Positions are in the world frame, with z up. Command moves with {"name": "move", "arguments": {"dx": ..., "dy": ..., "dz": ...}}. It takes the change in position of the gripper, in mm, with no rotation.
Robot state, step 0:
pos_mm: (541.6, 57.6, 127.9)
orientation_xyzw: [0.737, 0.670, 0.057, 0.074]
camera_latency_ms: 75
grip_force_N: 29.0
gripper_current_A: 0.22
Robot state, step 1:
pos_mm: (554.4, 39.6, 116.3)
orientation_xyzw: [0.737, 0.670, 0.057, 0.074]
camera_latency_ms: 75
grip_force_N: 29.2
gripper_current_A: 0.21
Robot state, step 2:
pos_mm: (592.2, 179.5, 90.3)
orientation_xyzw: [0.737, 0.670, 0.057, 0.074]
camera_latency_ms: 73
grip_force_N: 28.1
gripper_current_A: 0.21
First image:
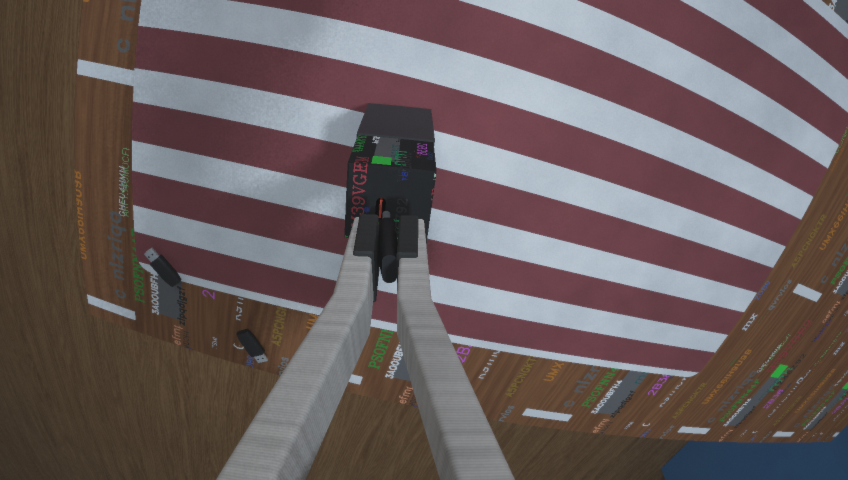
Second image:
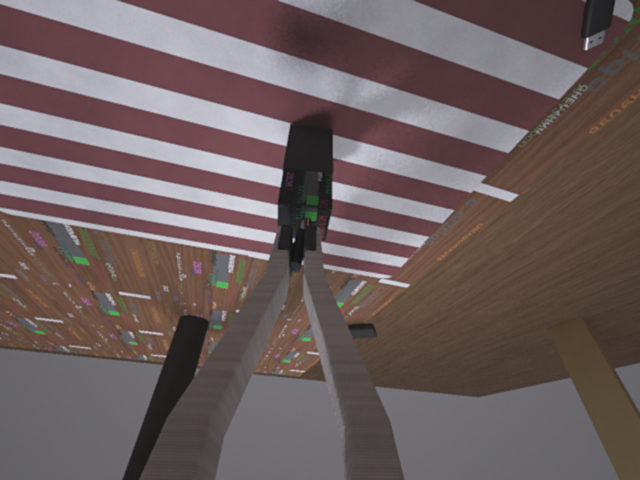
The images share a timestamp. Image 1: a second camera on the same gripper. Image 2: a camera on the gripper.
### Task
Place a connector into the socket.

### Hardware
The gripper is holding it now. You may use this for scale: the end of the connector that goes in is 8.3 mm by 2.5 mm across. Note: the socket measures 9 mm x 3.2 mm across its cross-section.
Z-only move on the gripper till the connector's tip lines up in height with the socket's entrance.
{"name": "move", "arguments": {"dx": 0.0, "dy": 0.0, "dz": -3.5}}

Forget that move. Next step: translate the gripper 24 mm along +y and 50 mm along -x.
{"name": "move", "arguments": {"dx": -50.0, "dy": 24.0, "dz": 0.0}}

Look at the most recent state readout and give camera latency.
73 ms

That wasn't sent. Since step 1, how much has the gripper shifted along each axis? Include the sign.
(37.8, 139.9, -26.0)
